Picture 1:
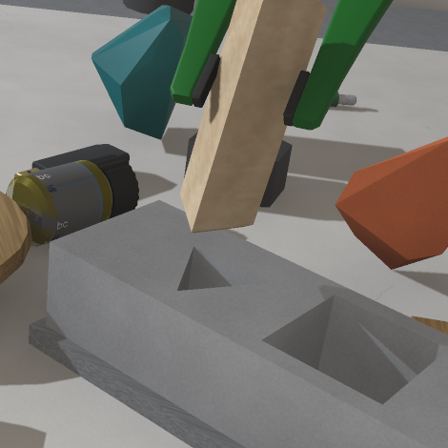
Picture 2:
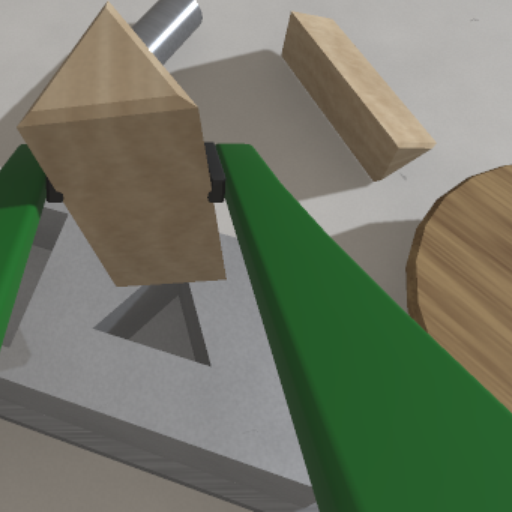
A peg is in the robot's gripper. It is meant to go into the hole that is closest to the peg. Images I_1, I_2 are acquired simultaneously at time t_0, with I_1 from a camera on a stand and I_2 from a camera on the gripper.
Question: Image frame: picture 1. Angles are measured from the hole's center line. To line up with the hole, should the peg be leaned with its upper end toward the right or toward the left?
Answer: Its upper end should be leaned toward the left.
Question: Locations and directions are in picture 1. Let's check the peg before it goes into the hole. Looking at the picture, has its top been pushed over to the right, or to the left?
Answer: Right
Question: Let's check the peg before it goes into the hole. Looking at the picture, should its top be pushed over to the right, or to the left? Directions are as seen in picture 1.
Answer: Left
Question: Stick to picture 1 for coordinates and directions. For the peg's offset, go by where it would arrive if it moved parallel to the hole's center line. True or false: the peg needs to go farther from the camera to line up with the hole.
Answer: True
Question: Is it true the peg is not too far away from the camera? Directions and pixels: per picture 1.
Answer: Yes
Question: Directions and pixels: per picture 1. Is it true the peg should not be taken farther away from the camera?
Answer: No
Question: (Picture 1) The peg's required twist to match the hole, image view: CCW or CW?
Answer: CW
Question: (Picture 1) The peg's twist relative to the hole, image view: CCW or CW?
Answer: CCW
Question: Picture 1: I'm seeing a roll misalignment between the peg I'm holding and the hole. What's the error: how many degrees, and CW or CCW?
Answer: 18° CCW
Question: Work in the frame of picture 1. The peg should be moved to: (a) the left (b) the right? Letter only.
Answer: b
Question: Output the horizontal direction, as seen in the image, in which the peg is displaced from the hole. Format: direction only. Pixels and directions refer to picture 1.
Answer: left
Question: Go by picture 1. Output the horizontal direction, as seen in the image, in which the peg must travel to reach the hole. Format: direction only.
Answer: right
